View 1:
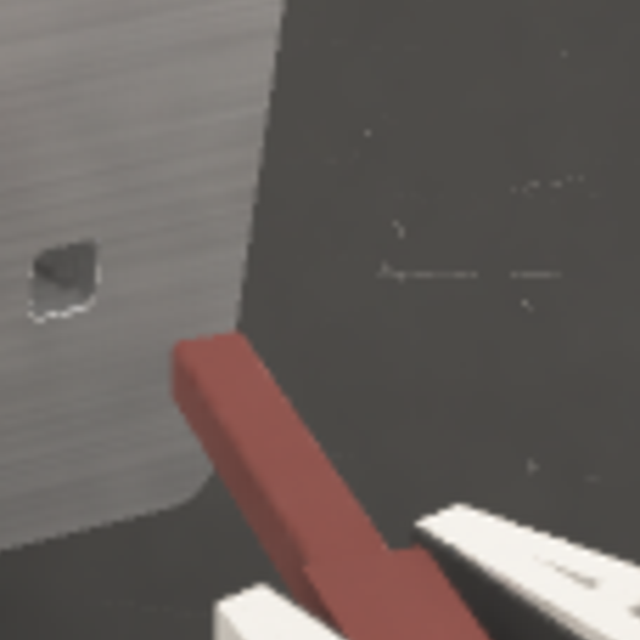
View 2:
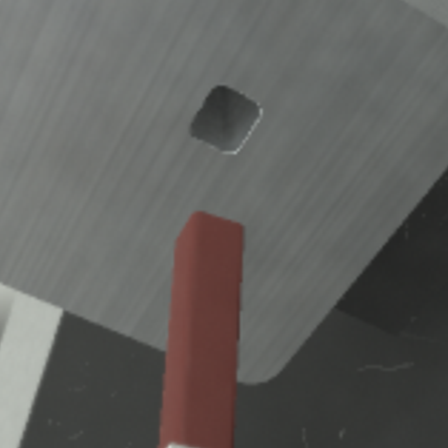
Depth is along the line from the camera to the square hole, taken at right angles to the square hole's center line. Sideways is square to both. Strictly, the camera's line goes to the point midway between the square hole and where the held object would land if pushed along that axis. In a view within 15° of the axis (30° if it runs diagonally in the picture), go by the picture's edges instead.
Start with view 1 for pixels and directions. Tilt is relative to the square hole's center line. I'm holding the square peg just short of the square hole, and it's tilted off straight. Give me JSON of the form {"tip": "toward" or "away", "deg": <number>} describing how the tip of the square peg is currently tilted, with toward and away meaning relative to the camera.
{"tip": "away", "deg": 13}

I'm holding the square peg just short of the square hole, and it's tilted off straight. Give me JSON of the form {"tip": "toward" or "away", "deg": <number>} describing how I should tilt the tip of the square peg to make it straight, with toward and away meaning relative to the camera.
{"tip": "toward", "deg": 13}

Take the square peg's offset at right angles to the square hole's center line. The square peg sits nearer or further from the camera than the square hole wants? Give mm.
Nearer, 4.3 mm.

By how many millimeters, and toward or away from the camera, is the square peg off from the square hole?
4.3 mm toward the camera.

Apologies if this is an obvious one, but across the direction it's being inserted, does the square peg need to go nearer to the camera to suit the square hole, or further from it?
further

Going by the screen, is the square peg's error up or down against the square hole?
The error is up on the screen.

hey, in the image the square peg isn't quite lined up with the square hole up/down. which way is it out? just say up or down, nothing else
up

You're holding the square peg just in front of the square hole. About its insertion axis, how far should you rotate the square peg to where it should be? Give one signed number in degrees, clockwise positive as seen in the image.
+9°

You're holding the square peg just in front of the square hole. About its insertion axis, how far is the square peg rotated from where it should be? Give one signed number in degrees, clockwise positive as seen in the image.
-9°

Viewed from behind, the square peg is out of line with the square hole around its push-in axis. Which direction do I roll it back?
Clockwise

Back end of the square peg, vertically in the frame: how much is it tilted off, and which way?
13°, down
